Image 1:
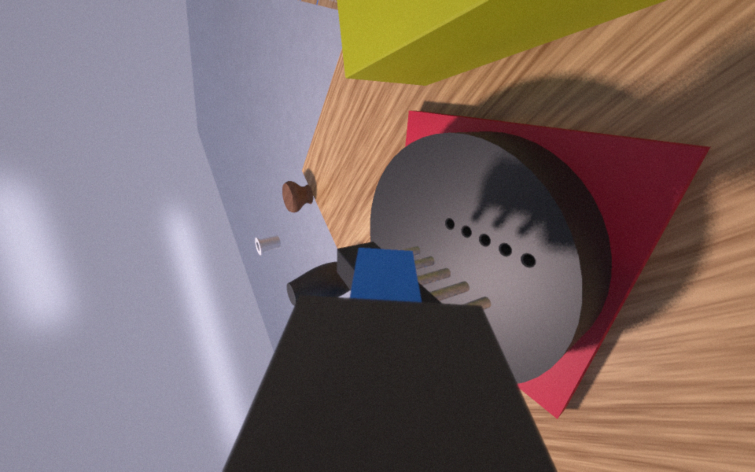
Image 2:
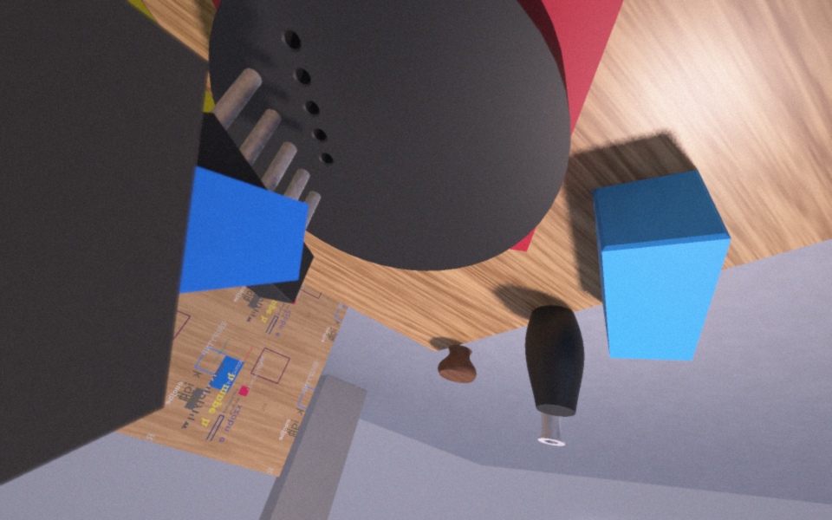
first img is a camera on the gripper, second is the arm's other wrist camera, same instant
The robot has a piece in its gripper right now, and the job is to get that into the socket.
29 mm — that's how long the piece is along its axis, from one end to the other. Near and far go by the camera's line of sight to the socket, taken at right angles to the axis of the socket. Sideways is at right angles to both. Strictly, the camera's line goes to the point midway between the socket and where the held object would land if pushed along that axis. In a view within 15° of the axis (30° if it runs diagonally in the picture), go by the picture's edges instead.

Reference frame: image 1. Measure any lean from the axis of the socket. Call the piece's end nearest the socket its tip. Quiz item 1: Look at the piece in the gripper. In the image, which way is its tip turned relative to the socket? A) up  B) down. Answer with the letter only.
B

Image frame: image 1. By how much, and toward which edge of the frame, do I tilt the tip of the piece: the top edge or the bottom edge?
6° toward the top edge
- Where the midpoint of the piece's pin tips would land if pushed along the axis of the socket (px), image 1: [486, 255]
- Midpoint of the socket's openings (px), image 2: [311, 108]
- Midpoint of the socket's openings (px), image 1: [484, 240]
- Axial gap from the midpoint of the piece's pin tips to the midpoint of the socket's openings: 21.1 mm
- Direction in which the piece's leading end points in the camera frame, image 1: [0.88, -0.16, 0.45]
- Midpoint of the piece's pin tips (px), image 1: [447, 272]
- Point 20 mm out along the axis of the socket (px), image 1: [447, 254]

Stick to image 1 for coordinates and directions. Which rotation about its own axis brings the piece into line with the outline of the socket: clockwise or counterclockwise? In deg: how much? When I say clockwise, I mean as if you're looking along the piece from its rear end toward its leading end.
Clockwise, 1°
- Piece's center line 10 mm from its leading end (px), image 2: [270, 180]
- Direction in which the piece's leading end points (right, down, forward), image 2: [0.22, -0.85, 0.47]

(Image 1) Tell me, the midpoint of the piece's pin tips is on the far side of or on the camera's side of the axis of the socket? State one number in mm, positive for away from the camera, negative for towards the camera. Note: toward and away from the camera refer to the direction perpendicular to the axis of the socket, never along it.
2.0

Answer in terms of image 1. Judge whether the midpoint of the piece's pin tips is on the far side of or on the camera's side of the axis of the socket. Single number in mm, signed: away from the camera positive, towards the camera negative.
2.0
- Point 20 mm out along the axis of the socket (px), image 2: [275, 150]
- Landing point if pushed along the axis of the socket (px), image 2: [326, 102]

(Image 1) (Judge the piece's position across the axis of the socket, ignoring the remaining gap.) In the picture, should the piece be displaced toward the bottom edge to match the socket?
No

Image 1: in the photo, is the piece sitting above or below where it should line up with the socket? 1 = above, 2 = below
2
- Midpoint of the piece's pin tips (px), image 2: [290, 147]

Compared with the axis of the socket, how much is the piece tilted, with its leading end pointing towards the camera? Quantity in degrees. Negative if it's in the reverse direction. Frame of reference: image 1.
6

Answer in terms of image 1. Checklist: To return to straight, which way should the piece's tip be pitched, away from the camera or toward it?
The tip should be pitched 6° away from the camera.
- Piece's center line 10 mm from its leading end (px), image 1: [421, 280]

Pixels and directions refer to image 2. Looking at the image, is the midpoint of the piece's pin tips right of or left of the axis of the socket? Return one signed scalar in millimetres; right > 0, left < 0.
1.8

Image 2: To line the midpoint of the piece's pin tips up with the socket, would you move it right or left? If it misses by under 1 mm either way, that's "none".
Left

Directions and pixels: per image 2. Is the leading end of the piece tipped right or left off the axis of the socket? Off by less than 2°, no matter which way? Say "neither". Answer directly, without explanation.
Left
